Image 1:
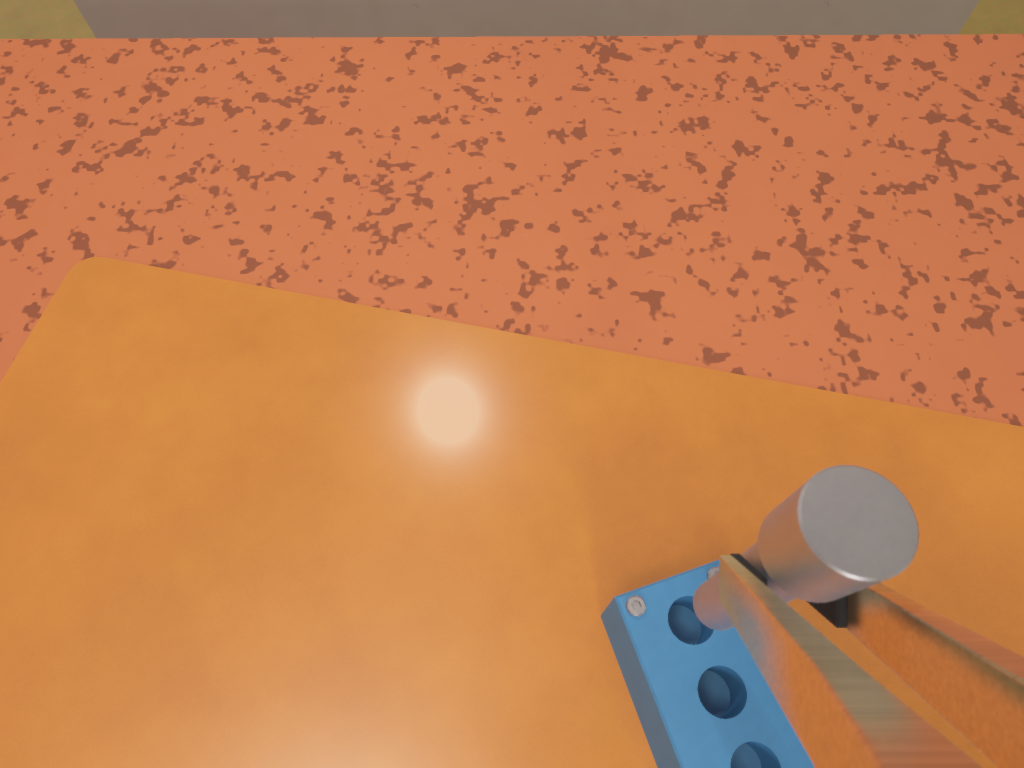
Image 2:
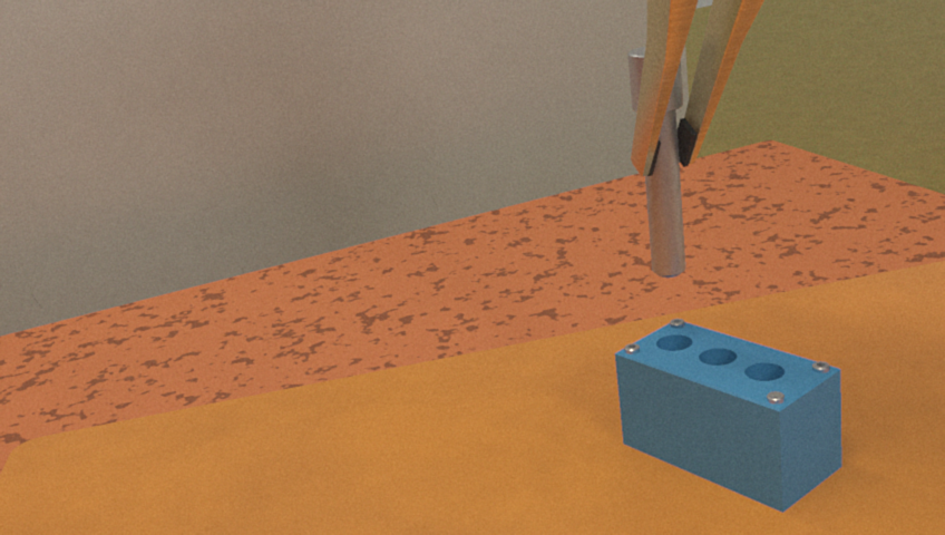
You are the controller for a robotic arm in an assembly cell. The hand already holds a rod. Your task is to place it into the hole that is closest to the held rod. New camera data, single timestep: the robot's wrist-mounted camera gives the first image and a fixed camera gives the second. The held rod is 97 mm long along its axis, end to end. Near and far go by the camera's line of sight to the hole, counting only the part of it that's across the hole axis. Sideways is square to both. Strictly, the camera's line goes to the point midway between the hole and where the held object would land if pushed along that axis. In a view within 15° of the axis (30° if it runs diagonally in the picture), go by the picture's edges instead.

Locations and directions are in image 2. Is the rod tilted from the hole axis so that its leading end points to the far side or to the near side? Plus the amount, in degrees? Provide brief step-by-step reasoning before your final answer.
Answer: If it were straight, the rod would be seen about 67° from end-on
It's seen about 67° from end-on
Its rear end leans 67 - 67 = 0°
Answer: 0 deg
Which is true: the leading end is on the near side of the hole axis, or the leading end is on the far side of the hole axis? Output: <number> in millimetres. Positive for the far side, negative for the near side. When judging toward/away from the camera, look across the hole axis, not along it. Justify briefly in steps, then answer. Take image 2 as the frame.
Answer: Image 2: leading end at [669, 273], hole at [674, 342]
Image 1: leading end at [715, 605], hole at [691, 620]
Let g be the gap along the axis, d the offset away from image 2's camera, and s the offset to the right in image 2
s ≈ 0.0 mm
In image 2 it looks 30.0 mm out along the axis: 0.9 g + 0.44 d = 30.0
In image 1 it looks 8.4 mm out along the axis: 0.26 g + 0.83 d + 0.5 s = 8.4
Solving: g = 33.5 mm, d = -0.4 mm
Answer: -0.4
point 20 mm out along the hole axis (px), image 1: [705, 611]
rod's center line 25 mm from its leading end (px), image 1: [739, 591]
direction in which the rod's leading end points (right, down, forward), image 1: [0.01, 0.44, 0.90]
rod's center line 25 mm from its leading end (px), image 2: [665, 218]
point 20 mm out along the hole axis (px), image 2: [671, 301]
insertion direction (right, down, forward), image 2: [0.13, 0.92, 0.36]
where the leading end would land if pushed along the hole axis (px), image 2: [674, 343]
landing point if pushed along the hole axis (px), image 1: [690, 621]
